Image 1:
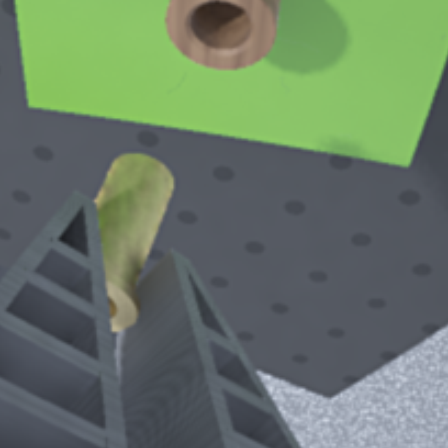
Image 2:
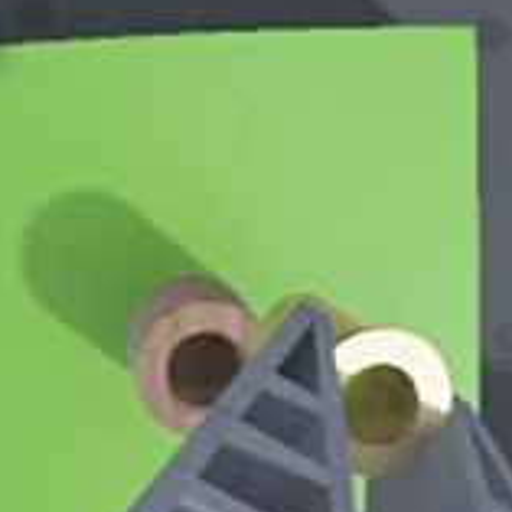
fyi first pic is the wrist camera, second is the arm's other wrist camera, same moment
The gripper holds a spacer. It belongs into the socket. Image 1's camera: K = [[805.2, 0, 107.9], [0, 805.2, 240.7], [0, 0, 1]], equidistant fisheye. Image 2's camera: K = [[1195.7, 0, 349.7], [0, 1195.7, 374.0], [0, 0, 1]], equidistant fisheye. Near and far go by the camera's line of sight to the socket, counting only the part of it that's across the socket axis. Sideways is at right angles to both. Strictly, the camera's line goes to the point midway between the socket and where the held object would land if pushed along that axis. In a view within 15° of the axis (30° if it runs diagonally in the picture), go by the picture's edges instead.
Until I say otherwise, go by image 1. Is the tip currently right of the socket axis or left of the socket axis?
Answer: Left
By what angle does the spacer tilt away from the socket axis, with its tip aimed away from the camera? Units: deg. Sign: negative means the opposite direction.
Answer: 0
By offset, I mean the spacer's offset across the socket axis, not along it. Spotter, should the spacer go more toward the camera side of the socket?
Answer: Yes
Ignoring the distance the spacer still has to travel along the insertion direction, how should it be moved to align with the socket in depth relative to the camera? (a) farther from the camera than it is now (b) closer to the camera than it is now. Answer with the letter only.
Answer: b
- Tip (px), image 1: (142, 177)
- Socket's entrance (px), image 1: (220, 28)
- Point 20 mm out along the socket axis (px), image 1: (207, 86)
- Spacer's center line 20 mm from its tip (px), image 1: (111, 251)
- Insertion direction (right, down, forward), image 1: [0.23, -0.78, 0.59]
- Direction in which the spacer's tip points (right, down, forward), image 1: [0.32, -0.75, 0.58]
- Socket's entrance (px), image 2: (206, 371)
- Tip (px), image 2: (301, 338)
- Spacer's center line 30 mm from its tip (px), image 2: (372, 399)
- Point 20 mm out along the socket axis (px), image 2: (221, 404)
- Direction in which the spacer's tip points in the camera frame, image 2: [-0.32, -0.27, 0.91]
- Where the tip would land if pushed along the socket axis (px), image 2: (261, 290)
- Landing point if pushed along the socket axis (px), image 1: (172, 67)
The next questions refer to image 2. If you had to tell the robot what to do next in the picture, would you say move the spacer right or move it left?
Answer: I'd say move it left.
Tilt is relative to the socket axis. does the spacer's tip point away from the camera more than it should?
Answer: no
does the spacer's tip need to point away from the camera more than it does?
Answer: yes
